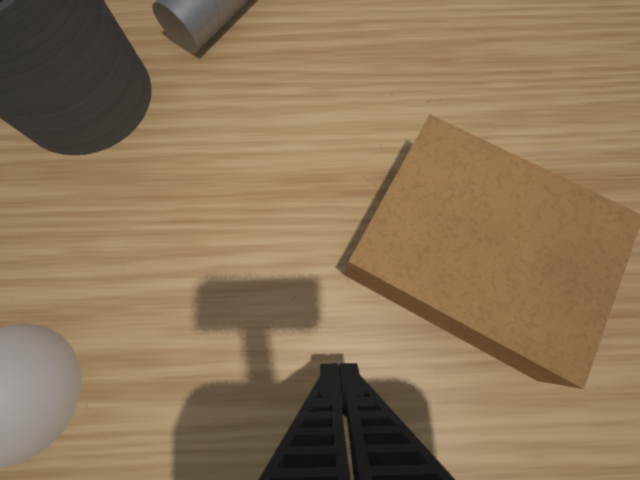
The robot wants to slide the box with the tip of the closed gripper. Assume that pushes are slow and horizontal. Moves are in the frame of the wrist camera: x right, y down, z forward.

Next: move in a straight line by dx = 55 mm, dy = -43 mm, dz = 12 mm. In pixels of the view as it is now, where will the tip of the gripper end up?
[448, 274]

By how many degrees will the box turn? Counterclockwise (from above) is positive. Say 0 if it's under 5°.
0

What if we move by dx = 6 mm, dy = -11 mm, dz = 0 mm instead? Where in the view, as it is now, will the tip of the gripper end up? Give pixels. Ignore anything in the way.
[352, 345]

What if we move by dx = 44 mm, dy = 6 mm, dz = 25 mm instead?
[420, 364]
